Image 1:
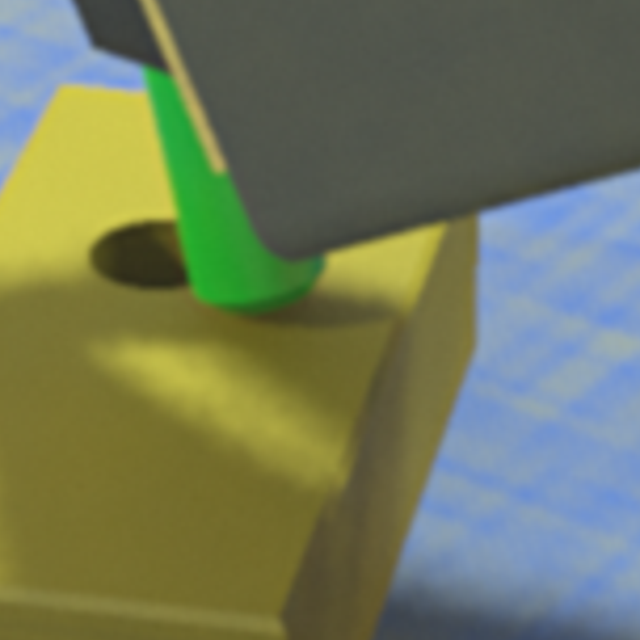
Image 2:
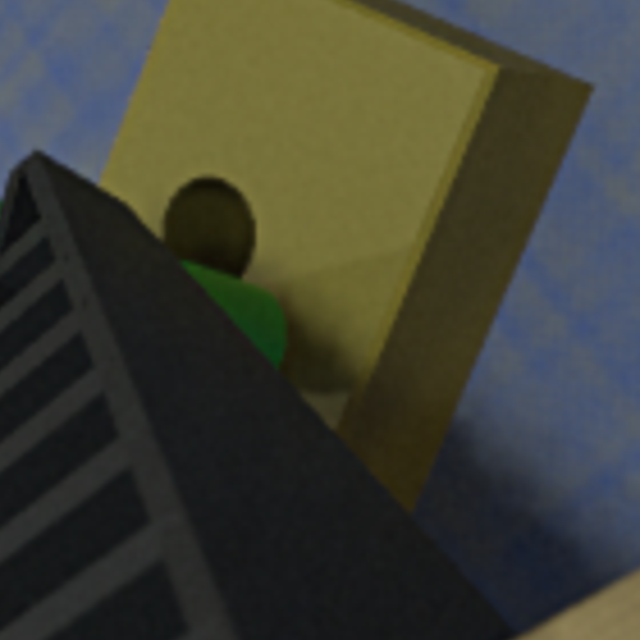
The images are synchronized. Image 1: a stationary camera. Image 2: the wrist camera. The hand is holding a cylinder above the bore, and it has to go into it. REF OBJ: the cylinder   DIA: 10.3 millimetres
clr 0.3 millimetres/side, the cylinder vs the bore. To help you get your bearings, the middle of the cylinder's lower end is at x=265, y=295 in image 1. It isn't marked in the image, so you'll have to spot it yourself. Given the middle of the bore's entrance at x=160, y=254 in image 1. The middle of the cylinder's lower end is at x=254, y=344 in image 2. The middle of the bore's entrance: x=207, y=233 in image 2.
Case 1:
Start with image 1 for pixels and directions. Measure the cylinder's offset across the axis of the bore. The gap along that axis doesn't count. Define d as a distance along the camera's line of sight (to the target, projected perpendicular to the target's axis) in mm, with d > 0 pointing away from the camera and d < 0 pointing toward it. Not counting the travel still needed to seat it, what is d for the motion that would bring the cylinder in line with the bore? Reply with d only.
8
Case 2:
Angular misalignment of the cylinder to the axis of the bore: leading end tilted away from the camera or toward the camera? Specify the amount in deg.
toward, 11.1 degrees
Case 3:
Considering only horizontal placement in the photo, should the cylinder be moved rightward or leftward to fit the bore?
It should be moved leftward.
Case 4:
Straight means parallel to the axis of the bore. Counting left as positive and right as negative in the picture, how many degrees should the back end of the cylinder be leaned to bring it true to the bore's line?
-12.3°
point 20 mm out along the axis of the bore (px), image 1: x=157, y=21
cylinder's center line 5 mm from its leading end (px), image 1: x=250, y=233
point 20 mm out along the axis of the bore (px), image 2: x=72, y=231
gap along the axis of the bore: 1 mm
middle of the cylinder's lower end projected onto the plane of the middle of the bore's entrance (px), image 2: x=261, y=343
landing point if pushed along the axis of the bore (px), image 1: x=265, y=308
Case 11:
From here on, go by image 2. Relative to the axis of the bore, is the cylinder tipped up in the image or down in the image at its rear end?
up
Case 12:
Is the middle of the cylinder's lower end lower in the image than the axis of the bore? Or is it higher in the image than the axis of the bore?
lower
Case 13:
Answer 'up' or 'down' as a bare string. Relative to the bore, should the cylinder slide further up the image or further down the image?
up
